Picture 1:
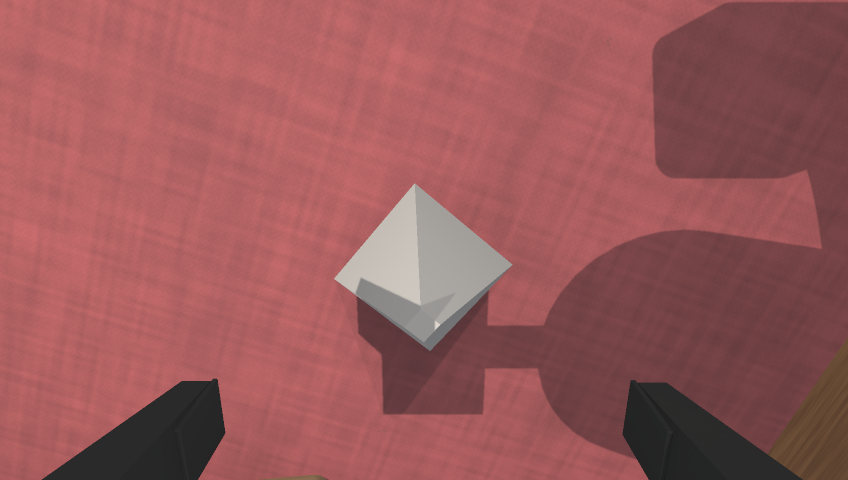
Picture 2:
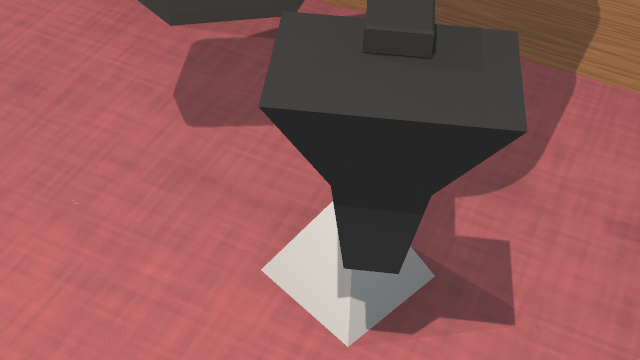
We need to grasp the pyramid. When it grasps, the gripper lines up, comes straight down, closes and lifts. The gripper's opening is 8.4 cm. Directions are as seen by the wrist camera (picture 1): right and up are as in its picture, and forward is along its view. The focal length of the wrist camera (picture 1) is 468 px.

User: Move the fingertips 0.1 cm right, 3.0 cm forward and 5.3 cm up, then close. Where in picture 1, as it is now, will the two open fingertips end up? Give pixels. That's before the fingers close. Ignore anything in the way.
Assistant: (271, 171) and (580, 172)

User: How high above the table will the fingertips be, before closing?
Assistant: 1.6 cm

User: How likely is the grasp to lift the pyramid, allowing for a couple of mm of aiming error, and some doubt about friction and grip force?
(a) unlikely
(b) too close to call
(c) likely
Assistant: a

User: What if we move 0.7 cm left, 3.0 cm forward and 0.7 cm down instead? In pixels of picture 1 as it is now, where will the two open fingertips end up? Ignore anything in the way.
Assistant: (245, 391) and (554, 392)

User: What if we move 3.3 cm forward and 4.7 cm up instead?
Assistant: (273, 196) and (574, 197)
